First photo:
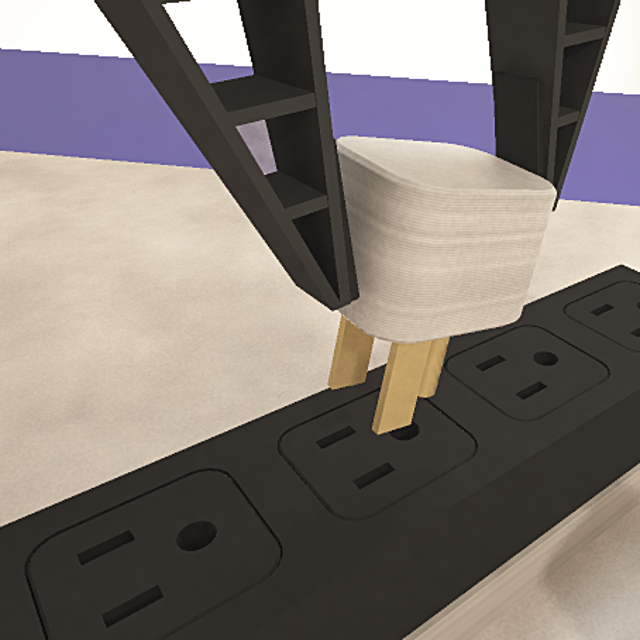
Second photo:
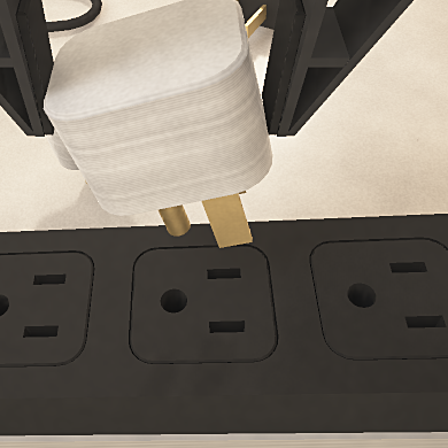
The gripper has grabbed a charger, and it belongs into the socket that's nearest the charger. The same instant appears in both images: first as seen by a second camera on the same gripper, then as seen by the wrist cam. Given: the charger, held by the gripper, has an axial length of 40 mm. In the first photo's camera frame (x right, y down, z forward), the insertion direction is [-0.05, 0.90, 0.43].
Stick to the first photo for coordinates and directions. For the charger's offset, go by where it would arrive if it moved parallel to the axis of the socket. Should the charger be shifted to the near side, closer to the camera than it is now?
No
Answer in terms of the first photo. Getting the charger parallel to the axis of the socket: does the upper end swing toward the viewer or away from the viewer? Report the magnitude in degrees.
Toward, 4 degrees
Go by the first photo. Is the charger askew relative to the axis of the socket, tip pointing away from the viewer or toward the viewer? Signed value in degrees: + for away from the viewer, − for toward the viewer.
-4
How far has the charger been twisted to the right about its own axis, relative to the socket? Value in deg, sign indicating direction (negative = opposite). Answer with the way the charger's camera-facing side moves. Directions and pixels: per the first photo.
1
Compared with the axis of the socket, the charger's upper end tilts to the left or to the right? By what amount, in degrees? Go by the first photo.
Right, 12 degrees
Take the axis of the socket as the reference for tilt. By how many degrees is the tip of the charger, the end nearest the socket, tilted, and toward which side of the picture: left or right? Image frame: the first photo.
12° to the left
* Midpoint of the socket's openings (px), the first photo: (378, 443)
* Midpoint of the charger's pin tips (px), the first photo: (393, 399)
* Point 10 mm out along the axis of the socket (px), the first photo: (377, 399)
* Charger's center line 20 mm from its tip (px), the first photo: (419, 290)
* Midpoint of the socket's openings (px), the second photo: (201, 300)
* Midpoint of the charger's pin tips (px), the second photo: (208, 222)
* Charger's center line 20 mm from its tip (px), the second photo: (179, 150)
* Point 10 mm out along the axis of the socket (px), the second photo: (199, 275)
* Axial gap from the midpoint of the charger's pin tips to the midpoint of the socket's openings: 16 mm
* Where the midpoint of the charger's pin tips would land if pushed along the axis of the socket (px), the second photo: (210, 266)
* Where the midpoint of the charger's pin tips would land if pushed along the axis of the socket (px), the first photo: (394, 474)
